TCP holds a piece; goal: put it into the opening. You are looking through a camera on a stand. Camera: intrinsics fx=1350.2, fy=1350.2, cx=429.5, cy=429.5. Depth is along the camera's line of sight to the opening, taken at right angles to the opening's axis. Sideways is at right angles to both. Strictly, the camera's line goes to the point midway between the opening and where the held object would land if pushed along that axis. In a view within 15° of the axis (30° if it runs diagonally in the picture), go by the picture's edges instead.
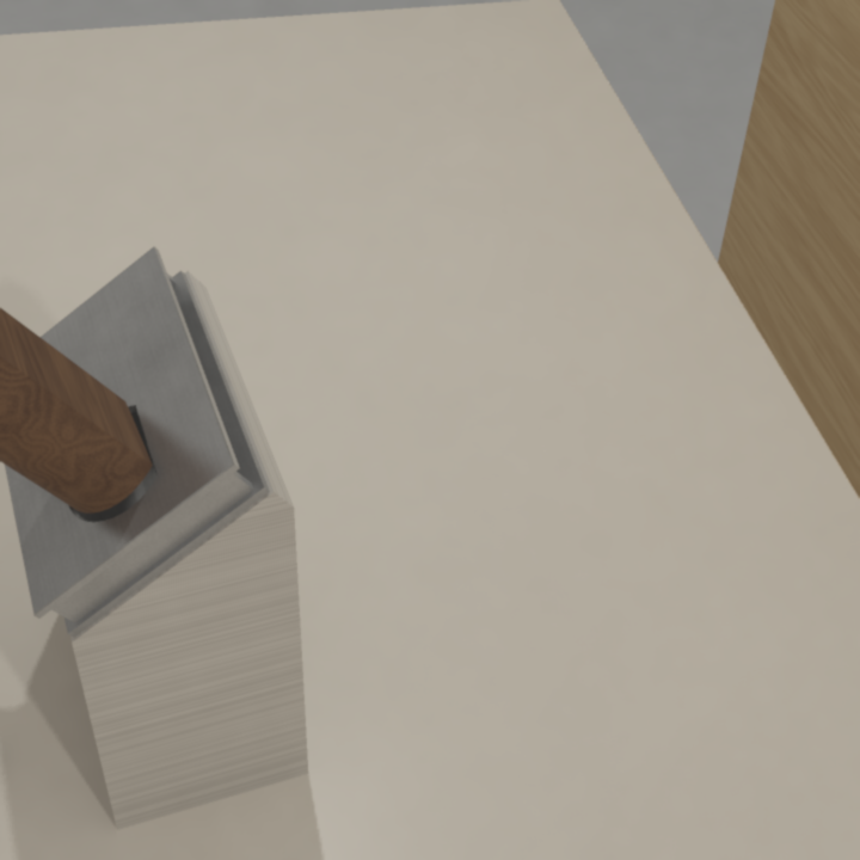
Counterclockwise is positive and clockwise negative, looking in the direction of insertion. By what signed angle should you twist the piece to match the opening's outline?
-4°
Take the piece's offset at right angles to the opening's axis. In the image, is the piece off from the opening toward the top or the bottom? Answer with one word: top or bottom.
top
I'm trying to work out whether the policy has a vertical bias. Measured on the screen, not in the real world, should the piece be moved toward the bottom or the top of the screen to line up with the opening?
Bottom
